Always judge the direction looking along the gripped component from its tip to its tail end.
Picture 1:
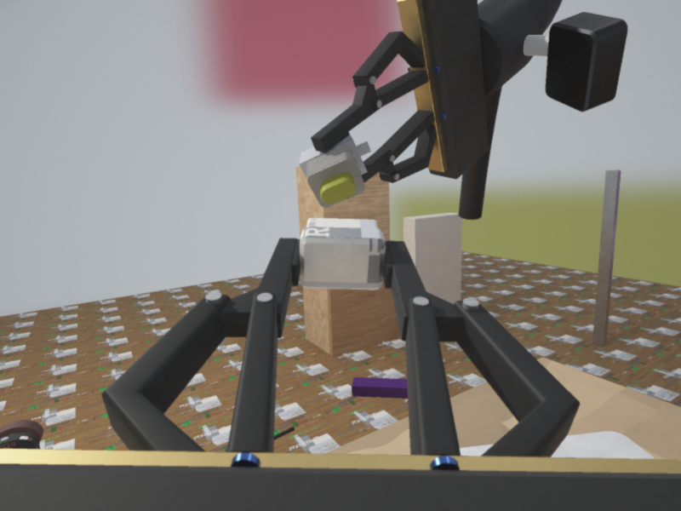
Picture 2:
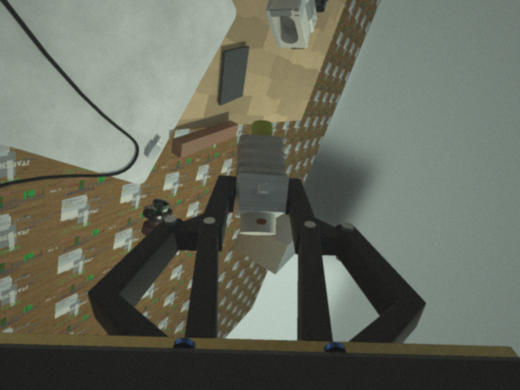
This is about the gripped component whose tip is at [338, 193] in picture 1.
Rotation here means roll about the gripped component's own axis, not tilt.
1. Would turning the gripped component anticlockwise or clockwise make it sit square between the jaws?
Clockwise
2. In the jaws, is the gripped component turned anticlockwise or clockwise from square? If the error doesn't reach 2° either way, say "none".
Anticlockwise
